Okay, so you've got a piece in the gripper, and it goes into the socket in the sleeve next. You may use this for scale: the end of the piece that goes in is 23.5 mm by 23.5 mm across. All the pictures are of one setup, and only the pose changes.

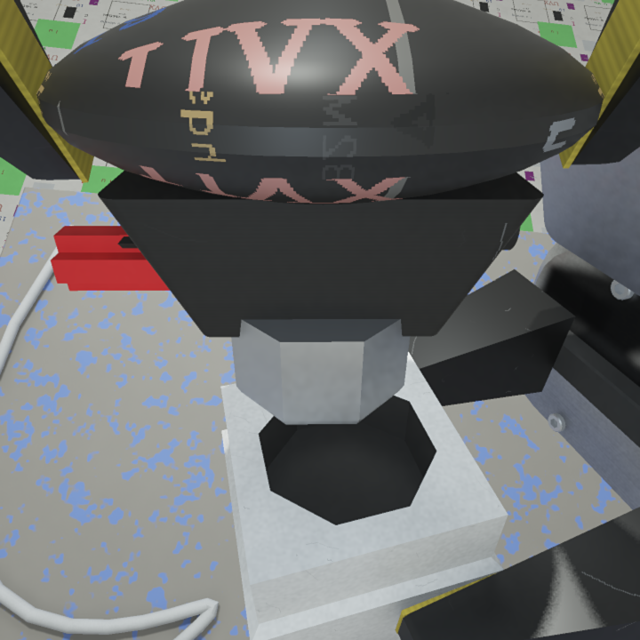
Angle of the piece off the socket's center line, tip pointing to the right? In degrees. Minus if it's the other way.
-1.2
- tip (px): x=320, y=371

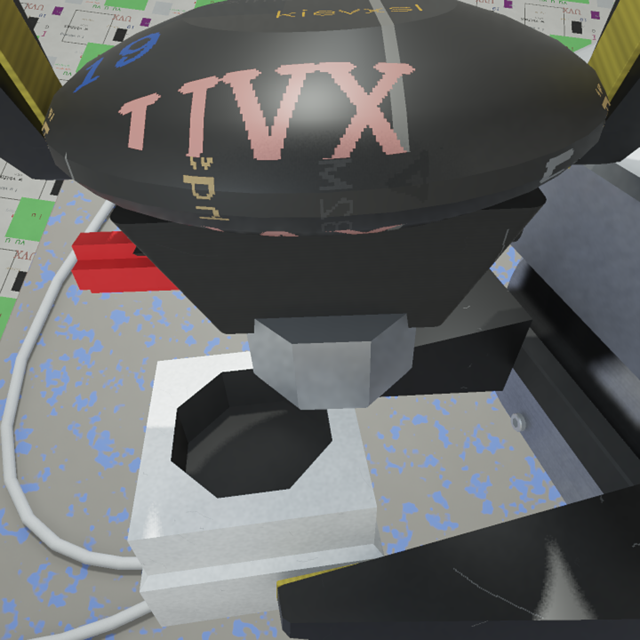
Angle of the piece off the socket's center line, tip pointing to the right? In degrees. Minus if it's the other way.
+0.8
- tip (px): x=332, y=353

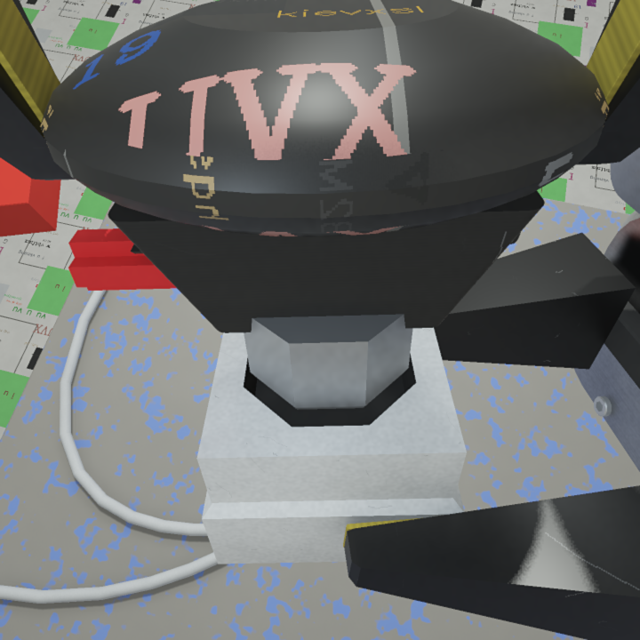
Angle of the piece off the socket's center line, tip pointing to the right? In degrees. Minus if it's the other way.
0.0
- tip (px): x=328, y=353

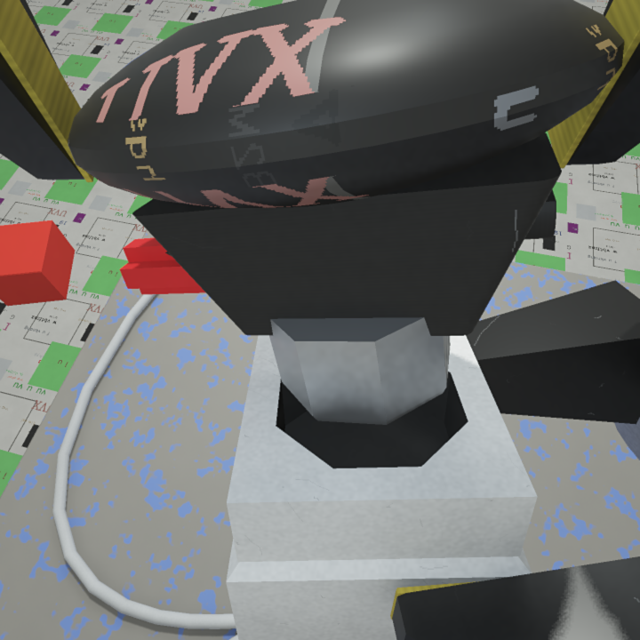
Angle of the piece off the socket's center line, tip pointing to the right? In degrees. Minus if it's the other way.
+8.5
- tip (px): x=367, y=369

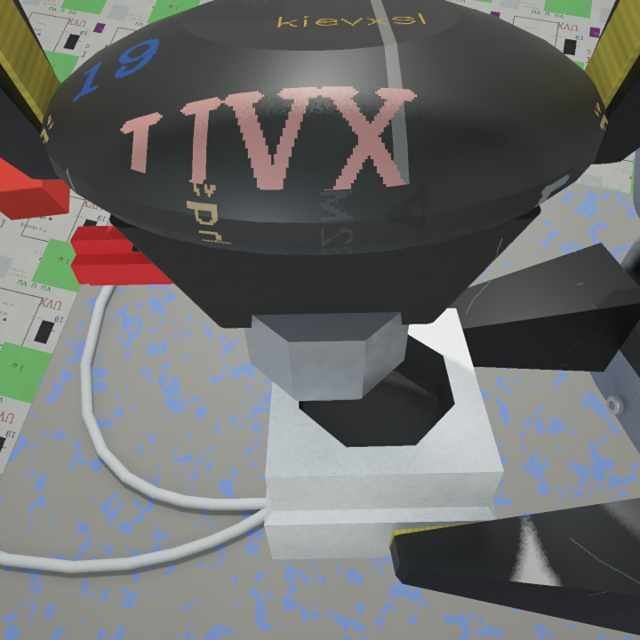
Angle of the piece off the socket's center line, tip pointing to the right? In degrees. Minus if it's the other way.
-0.7
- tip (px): x=326, y=343

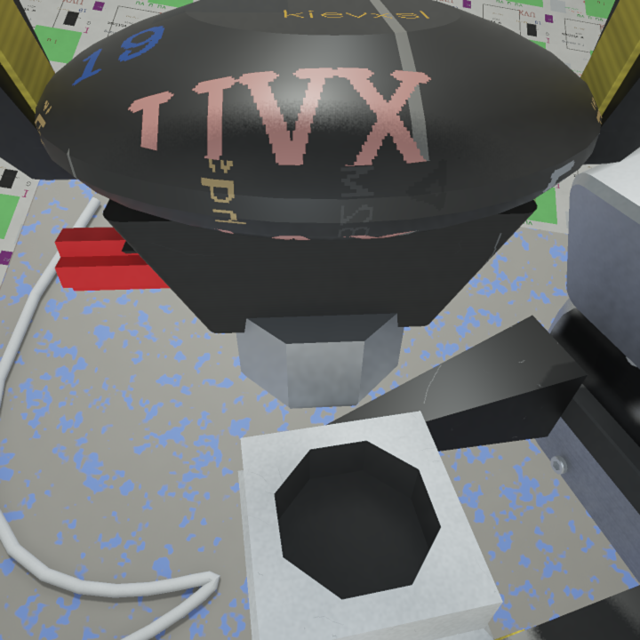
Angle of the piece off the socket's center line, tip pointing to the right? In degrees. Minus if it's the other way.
+0.4
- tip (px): x=317, y=351

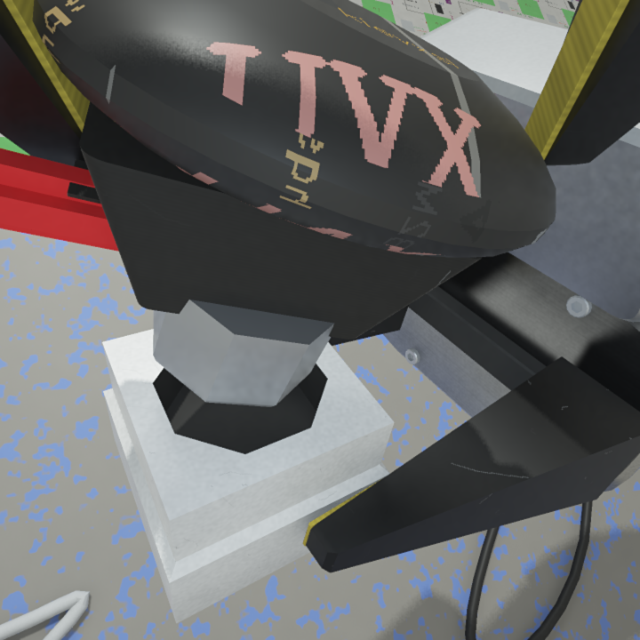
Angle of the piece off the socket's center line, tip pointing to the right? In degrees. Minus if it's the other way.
-16.7
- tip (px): x=231, y=346

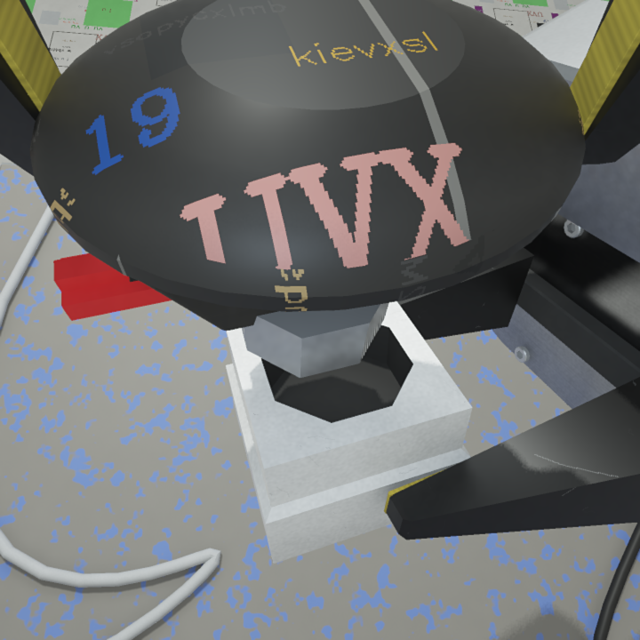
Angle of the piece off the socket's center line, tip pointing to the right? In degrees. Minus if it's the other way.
-4.3
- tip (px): x=309, y=314
